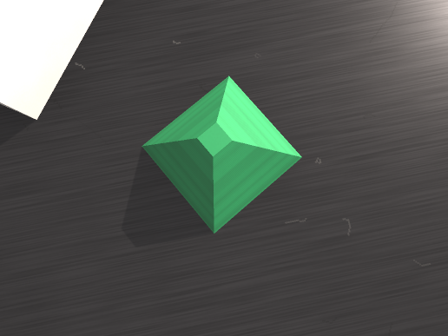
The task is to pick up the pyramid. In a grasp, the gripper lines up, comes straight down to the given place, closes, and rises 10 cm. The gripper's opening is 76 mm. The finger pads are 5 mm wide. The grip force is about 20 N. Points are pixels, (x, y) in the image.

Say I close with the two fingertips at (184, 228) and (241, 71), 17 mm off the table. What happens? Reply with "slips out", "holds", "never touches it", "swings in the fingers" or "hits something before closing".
slips out
